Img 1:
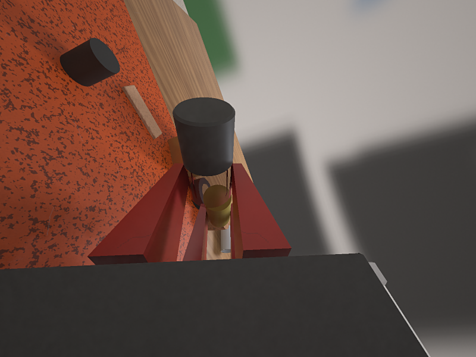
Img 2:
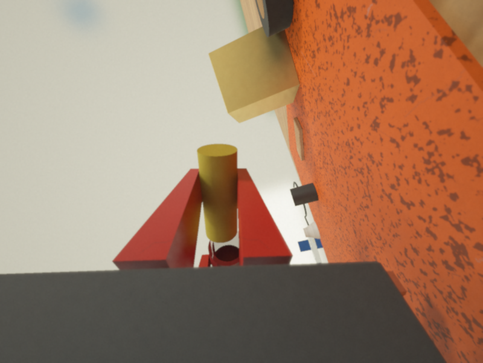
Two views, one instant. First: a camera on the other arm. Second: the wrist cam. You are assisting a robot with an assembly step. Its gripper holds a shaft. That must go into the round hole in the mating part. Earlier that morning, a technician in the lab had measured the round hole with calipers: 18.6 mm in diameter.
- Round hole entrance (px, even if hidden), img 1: (211, 190)
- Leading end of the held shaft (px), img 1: (217, 197)
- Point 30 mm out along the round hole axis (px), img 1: (213, 218)
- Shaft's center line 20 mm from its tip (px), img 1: (218, 207)
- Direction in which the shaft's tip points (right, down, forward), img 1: [0.06, -0.45, -0.89]
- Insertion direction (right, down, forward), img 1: [0.06, -0.70, -0.72]
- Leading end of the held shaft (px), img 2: (221, 230)
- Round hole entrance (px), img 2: (227, 245)
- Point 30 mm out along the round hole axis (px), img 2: (226, 217)
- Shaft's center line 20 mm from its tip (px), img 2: (220, 201)
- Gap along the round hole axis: 11 mm
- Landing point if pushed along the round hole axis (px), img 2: (222, 239)
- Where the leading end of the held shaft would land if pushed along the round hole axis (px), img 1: (216, 185)
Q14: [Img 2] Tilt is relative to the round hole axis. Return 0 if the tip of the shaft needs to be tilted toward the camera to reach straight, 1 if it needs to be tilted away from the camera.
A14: 1
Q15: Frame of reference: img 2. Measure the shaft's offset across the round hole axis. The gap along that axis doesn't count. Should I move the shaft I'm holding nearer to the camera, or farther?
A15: I should move it nearer.
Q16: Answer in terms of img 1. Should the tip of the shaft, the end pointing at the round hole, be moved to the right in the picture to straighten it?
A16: Yes
